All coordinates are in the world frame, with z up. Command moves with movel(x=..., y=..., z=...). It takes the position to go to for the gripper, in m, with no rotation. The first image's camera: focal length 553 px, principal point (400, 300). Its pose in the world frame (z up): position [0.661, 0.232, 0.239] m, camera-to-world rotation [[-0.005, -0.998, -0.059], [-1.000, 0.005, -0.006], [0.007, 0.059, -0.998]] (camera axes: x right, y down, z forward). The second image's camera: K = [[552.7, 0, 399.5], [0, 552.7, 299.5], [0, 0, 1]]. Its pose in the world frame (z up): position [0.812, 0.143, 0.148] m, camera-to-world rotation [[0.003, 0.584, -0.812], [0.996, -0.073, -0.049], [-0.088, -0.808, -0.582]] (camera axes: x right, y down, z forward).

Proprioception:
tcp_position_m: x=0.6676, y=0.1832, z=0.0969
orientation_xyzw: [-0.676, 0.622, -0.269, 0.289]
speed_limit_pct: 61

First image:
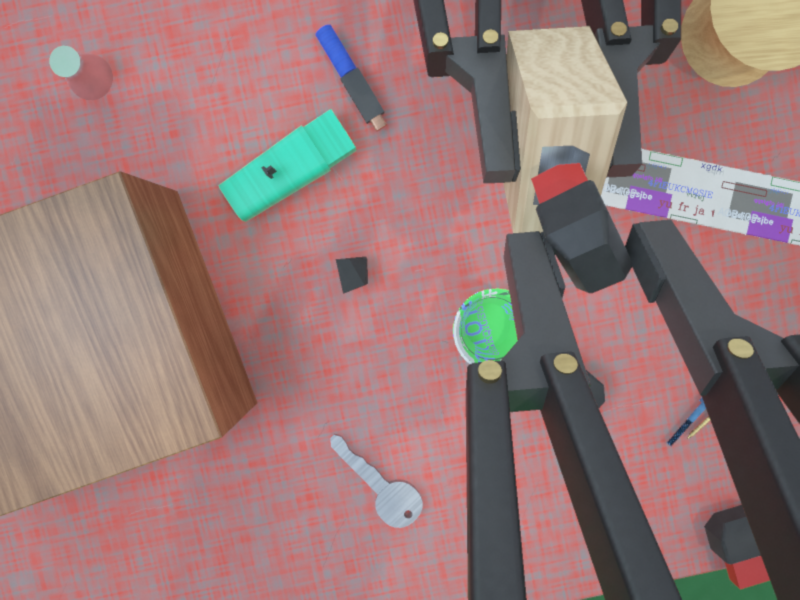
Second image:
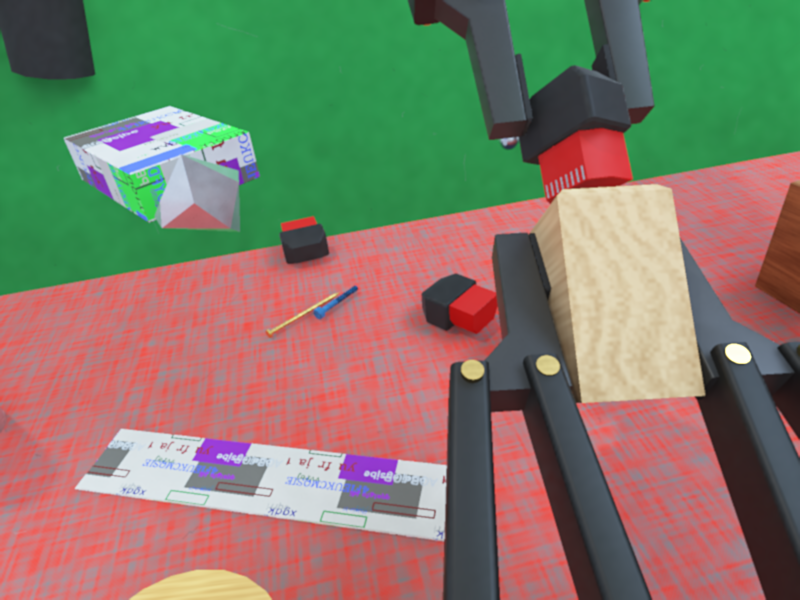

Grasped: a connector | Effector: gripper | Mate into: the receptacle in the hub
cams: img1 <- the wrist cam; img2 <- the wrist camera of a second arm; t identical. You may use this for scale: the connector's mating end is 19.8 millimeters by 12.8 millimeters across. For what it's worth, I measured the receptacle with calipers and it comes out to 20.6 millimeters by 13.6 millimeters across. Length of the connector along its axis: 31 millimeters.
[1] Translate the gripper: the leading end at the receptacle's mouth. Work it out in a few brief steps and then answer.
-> Now at x=0.6676, y=0.1832, z=0.0969
Move by x=0.0046, y=0.0001, z=-0.0042
x: 0.6676 + 0.0046 = 0.6722
y: 0.1832 + 0.0001 = 0.1833
z: 0.0969 - 0.0042 = 0.0927
So: movel(x=0.6722, y=0.1833, z=0.0927)
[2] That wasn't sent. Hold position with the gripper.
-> movel(x=0.6676, y=0.1832, z=0.0969)
